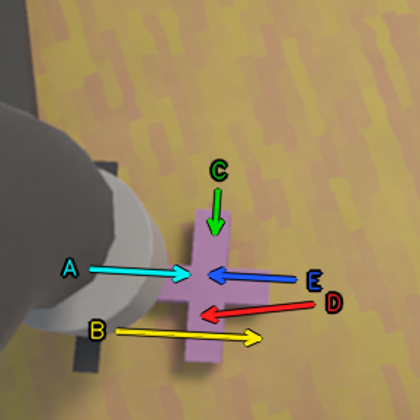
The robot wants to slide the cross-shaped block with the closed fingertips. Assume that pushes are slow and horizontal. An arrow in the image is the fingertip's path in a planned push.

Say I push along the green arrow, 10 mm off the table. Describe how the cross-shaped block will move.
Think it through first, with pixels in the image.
The push goes from [217, 190] to [215, 232].
In the image, it goes mostly down.
The center of mass is at [209, 286].
The push's line passes through the center of mass.
Pushing down, through the center of mass, slides it with almost no turn.
Answer: It slides along with almost no turn.
